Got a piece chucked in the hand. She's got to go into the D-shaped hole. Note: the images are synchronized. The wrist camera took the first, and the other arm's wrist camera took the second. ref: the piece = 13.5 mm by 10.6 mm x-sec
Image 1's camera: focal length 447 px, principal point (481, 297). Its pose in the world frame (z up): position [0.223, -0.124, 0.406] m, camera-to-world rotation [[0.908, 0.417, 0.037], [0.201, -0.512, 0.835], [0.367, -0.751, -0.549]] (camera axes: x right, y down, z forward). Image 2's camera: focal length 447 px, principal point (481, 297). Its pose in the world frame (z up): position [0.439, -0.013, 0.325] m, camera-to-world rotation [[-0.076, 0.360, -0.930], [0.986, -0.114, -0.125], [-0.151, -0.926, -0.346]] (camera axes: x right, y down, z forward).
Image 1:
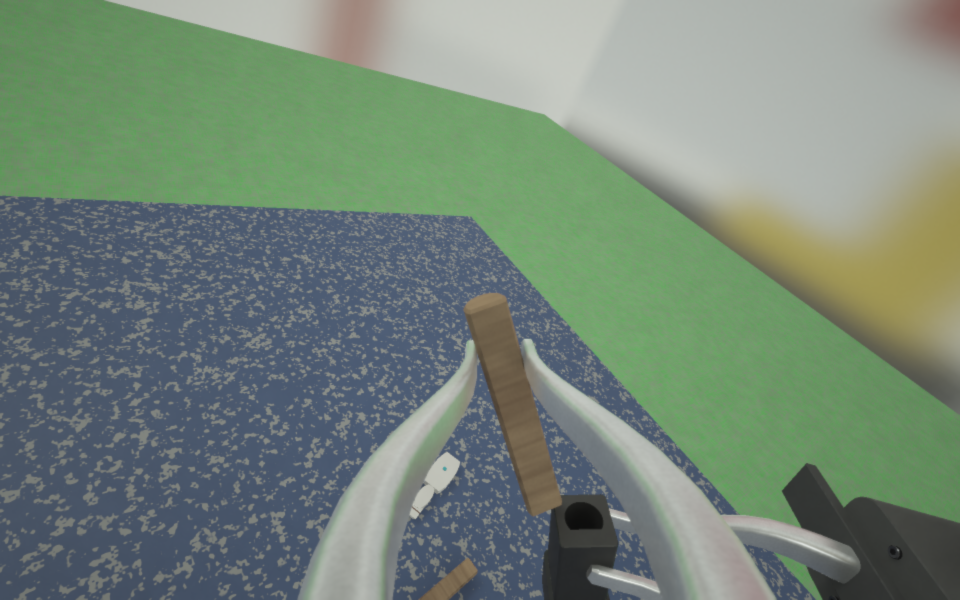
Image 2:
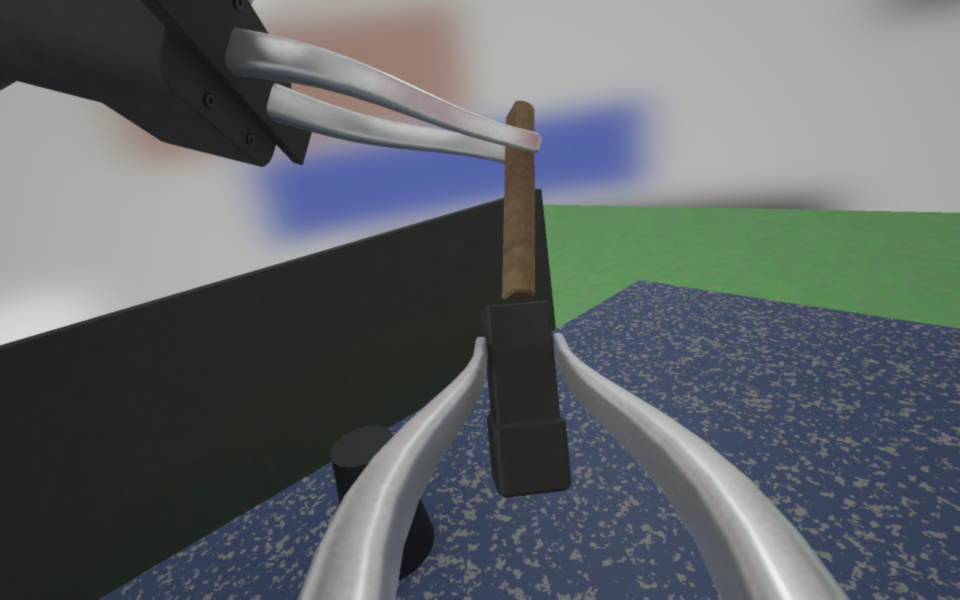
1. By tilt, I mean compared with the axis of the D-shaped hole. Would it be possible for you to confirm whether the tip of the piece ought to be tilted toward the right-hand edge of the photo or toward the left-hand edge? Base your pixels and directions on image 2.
It ought to be tilted toward the right-hand edge.
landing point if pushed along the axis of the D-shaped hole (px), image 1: (543, 510)
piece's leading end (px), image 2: (517, 296)
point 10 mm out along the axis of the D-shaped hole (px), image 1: (586, 501)
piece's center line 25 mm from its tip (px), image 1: (528, 453)

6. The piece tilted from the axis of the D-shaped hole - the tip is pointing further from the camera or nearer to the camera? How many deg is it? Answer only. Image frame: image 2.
15 degrees nearer

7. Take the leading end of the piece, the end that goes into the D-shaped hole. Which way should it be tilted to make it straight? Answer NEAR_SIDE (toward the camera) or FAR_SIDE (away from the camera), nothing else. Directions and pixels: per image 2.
FAR_SIDE
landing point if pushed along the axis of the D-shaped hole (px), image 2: (517, 305)
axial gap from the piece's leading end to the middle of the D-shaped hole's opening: 3 mm
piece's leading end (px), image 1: (544, 504)
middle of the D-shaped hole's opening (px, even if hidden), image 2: (513, 304)

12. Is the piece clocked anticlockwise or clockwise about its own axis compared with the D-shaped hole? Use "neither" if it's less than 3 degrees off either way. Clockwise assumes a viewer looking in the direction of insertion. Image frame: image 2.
anticlockwise

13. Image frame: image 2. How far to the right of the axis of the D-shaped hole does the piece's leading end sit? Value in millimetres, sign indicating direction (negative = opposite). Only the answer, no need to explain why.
+2

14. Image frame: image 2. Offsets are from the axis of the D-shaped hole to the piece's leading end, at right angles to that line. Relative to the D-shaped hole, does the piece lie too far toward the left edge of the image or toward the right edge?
It lies too far toward the right edge.
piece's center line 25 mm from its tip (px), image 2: (517, 236)
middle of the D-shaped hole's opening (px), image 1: (583, 518)

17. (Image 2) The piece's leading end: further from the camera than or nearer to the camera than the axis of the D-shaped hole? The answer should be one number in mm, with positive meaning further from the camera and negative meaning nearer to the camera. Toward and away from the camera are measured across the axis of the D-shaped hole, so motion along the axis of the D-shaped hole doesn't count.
+15

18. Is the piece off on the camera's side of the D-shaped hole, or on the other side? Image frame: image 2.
the other side

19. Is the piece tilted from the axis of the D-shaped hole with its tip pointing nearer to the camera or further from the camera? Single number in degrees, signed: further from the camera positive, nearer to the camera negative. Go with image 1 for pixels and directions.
-4

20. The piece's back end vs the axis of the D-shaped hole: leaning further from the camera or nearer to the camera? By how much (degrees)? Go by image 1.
4 degrees further

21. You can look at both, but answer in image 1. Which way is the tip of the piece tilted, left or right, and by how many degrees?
Right, 16 degrees

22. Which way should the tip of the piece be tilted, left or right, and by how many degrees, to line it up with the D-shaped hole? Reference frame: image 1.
Left, 16 degrees
